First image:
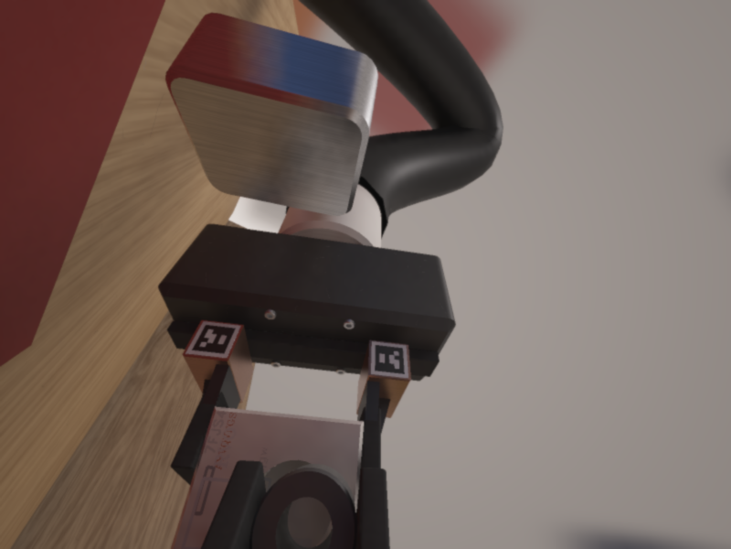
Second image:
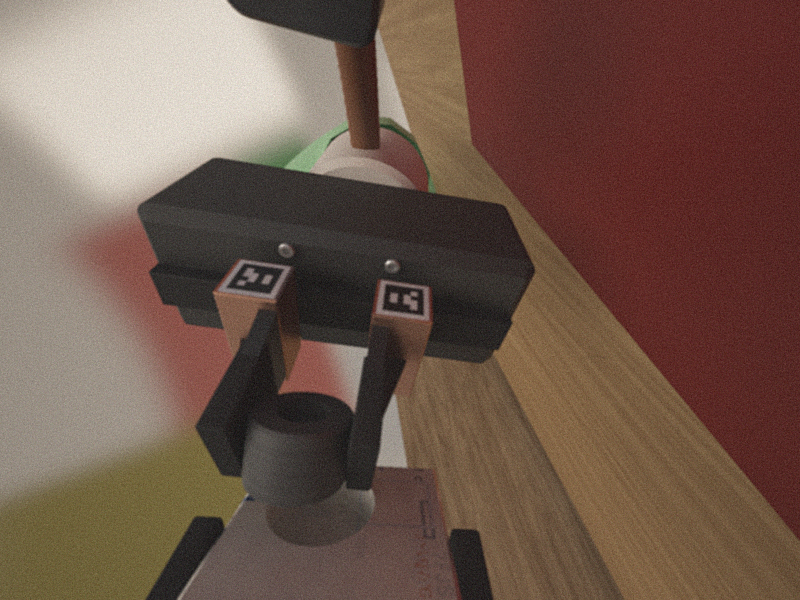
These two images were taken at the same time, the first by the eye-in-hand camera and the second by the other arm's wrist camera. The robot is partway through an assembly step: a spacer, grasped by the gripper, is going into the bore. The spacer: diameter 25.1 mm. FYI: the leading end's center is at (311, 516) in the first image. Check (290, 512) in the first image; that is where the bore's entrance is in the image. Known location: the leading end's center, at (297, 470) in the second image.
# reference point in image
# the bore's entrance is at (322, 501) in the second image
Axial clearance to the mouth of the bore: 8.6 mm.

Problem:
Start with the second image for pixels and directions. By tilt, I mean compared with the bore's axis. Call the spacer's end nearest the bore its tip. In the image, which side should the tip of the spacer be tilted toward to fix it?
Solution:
Right

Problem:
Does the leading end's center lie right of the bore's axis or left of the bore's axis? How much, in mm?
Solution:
7 mm left

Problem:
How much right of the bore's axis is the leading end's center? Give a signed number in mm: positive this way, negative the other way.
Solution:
-7
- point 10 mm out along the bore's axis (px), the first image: (286, 519)
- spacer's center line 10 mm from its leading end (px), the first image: (307, 525)
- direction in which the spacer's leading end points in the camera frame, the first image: [-0.06, 0.50, 0.87]
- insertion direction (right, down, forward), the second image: [-0.07, 0.99, 0.09]
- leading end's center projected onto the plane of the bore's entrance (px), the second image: (295, 502)
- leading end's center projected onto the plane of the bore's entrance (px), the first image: (312, 510)

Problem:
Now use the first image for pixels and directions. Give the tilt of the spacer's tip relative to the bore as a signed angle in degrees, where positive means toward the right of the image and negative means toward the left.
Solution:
+4°

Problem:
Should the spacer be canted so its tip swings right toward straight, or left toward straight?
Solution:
Left
